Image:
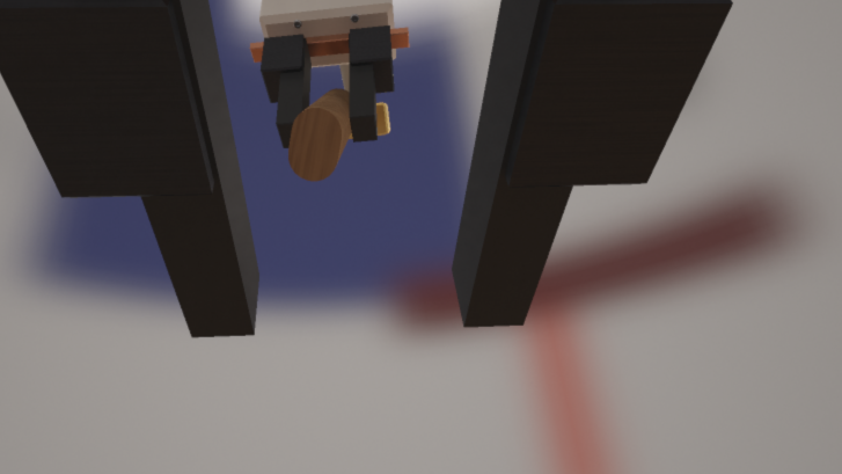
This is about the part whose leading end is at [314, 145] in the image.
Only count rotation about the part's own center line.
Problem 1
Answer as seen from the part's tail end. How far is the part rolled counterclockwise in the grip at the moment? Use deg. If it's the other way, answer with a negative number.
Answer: +17.3
